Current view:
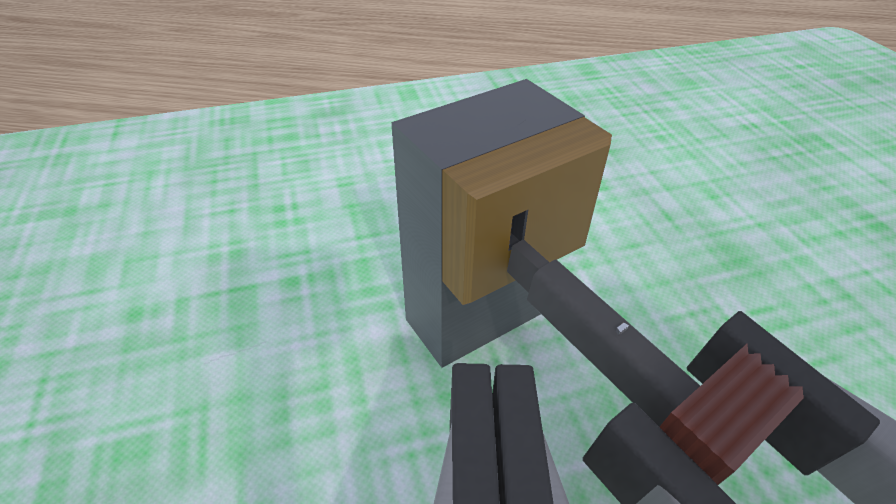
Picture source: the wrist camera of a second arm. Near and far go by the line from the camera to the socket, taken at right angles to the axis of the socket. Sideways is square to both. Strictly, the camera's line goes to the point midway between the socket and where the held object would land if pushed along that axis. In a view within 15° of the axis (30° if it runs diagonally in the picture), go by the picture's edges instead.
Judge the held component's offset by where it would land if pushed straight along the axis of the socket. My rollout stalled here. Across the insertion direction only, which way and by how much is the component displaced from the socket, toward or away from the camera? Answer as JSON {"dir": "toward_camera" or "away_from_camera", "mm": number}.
{"dir": "away_from_camera", "mm": 6.0}
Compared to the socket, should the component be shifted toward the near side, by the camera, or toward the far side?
Toward the near side, 6.0 mm.
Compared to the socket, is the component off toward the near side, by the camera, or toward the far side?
Toward the far side, 6.0 mm.
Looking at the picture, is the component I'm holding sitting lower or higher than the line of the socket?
lower
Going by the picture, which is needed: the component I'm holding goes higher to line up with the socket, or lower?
higher
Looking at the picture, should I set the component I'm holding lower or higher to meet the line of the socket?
higher
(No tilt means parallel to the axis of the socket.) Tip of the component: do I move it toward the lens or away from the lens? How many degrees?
Away from the lens, 7°
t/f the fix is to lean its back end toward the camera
true
